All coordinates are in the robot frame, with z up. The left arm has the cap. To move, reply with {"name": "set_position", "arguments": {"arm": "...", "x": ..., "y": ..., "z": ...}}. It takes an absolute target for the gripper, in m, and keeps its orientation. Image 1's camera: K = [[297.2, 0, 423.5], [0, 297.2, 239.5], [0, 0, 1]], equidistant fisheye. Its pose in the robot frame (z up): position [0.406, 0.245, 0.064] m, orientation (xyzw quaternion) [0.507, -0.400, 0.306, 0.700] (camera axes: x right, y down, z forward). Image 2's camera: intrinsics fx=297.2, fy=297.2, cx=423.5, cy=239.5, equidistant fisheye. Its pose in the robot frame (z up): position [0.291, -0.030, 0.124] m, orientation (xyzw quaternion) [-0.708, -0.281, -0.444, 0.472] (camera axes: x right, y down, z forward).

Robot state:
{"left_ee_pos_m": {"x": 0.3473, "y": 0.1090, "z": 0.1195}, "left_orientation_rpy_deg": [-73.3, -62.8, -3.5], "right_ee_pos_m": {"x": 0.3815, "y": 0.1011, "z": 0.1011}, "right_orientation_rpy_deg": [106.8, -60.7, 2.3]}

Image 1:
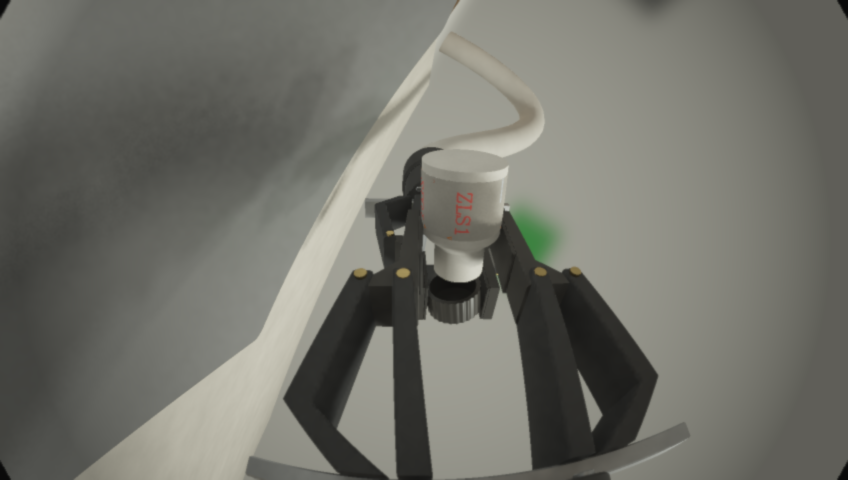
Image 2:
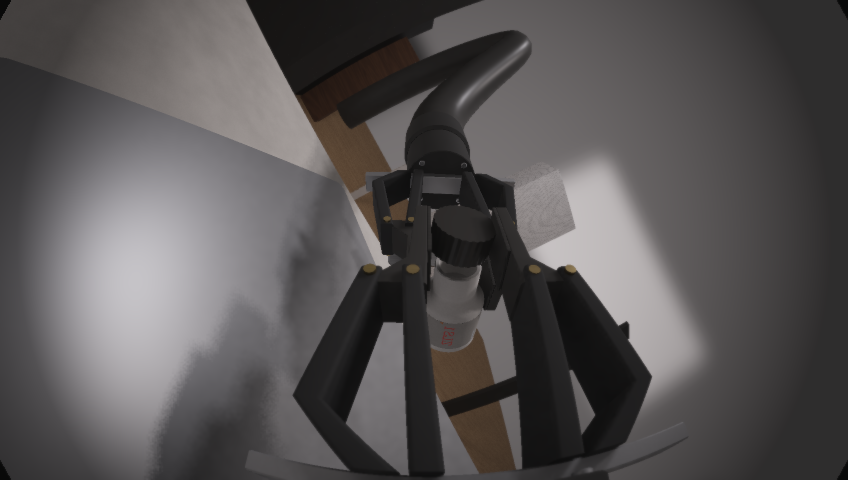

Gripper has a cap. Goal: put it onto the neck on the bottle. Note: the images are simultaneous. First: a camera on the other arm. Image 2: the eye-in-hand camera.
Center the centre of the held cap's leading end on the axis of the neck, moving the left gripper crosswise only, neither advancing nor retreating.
{"name": "set_position", "arguments": {"arm": "left", "x": 0.3480, "y": 0.1099, "z": 0.1211}}
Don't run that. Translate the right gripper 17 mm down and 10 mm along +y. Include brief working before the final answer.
Now at {"x": 0.3815, "y": 0.1011, "z": 0.1011}
Move by {"x": 0.0000, "y": 0.0100, "z": -0.0170}
x: 0.3815 + 0.0000 = 0.3815
y: 0.1011 + 0.0100 = 0.1111
z: 0.1011 - 0.0170 = 0.0841
Answer: {"name": "set_position", "arguments": {"arm": "right", "x": 0.3815, "y": 0.1111, "z": 0.0841}}
